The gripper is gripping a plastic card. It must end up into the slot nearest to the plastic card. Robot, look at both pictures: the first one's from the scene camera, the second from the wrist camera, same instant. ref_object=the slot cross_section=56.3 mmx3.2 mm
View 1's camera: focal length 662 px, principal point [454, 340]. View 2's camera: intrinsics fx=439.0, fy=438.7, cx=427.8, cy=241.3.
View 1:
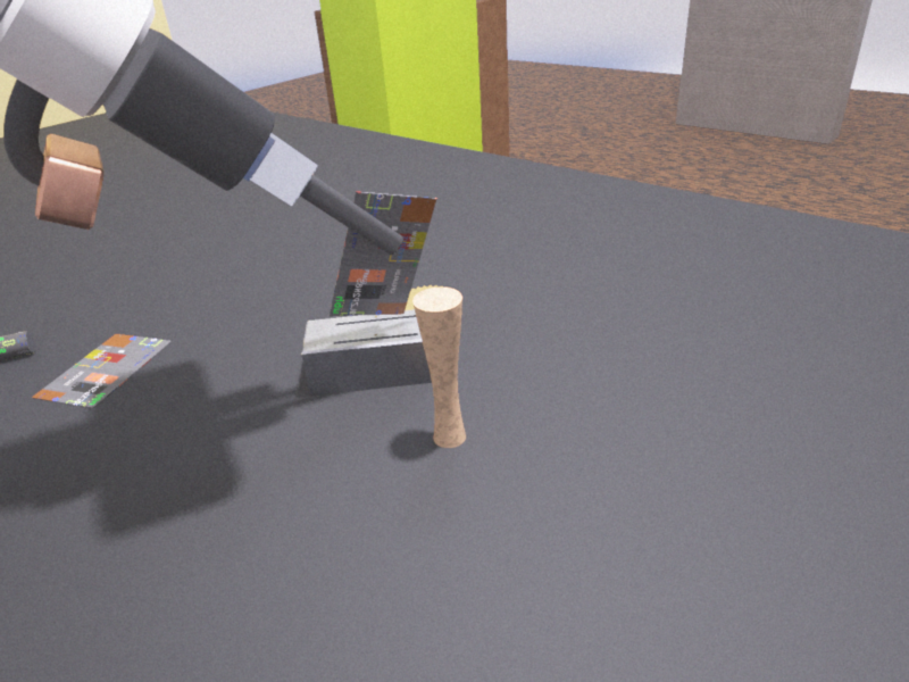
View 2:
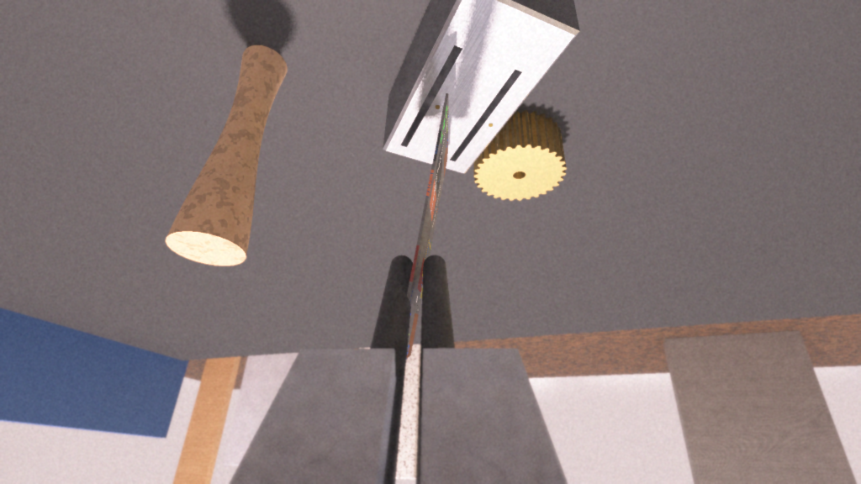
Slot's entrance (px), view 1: [375, 338]
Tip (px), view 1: [367, 315]
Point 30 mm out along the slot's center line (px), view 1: [369, 299]
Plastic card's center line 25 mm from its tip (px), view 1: [375, 282]
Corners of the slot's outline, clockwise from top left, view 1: [333, 341], [417, 332], [418, 335], [333, 344]
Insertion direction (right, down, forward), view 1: [0.06, 0.84, 0.54]
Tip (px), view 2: [447, 130]
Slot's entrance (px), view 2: [427, 103]
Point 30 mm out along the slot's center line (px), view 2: [424, 163]
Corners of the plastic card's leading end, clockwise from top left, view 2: [446, 95], [448, 95], [447, 156], [445, 155]
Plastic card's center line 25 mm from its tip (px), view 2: [435, 192]
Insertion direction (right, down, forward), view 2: [0.04, -0.88, 0.48]
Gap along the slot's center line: 14 mm
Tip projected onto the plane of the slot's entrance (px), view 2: [447, 102]
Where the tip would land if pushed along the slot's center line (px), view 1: [370, 333]
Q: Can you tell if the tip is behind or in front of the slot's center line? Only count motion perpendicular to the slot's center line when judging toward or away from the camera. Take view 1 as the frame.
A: Behind
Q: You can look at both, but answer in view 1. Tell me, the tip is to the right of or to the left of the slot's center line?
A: Left
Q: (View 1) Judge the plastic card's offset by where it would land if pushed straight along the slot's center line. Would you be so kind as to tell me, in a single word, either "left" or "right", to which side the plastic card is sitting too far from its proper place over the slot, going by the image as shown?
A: left
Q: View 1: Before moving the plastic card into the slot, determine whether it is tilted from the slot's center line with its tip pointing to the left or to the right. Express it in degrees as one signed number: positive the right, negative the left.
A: -20
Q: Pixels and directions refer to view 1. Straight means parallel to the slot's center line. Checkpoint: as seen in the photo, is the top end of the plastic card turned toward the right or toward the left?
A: right
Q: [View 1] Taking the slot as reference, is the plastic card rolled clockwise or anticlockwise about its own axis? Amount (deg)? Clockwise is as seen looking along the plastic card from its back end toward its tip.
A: 23° anticlockwise
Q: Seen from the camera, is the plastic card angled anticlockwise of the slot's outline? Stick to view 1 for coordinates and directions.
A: Yes
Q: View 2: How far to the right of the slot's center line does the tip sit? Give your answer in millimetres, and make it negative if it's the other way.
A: 8
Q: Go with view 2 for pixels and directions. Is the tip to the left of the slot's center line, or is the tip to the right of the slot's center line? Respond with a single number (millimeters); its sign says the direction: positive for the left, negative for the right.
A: -8
